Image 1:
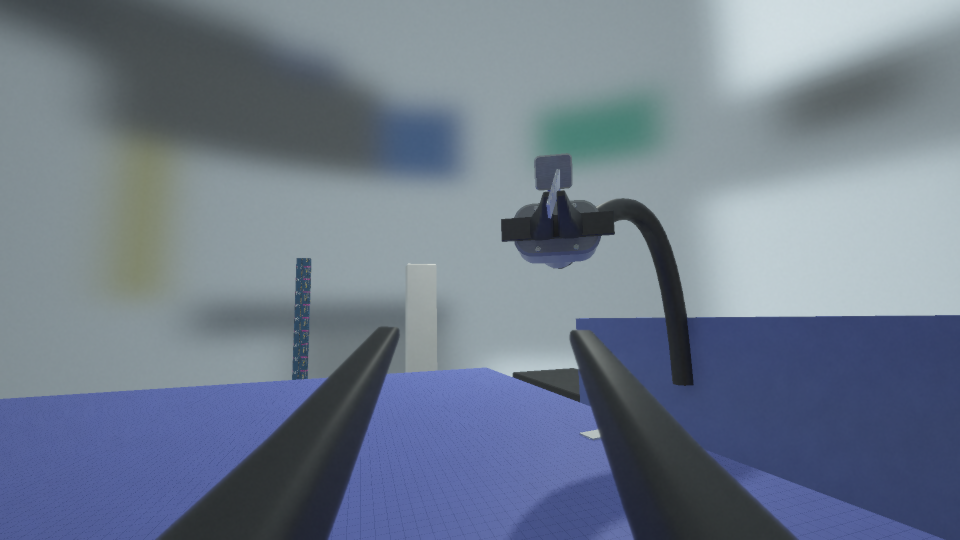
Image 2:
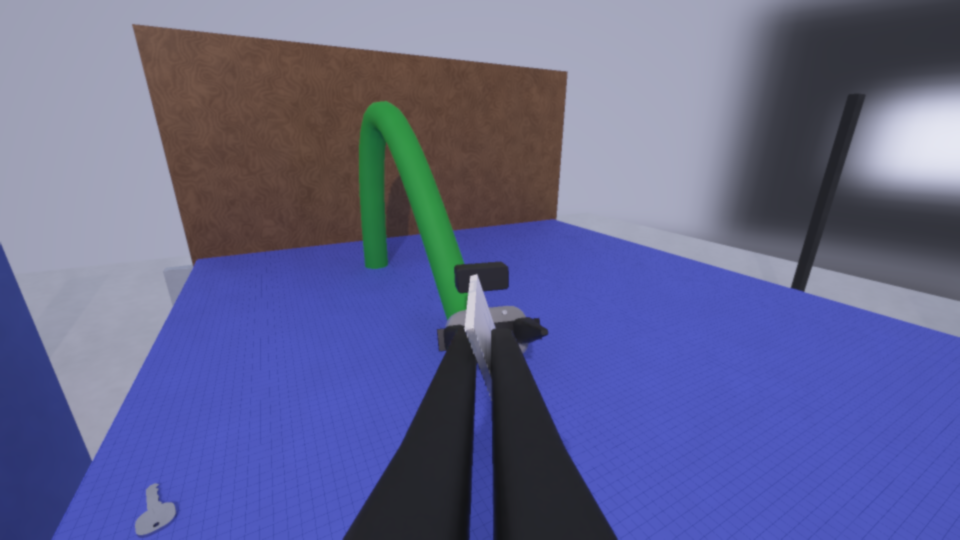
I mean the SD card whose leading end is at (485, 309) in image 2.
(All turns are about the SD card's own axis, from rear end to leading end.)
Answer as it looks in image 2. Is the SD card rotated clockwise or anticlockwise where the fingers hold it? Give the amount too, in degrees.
Anticlockwise, 18 degrees
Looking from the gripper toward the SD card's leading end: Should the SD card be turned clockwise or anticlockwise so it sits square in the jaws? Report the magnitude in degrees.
Clockwise, 18 degrees
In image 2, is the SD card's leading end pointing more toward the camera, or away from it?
Away
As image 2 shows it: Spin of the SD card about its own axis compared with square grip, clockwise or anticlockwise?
Anticlockwise
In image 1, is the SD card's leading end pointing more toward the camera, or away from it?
Toward
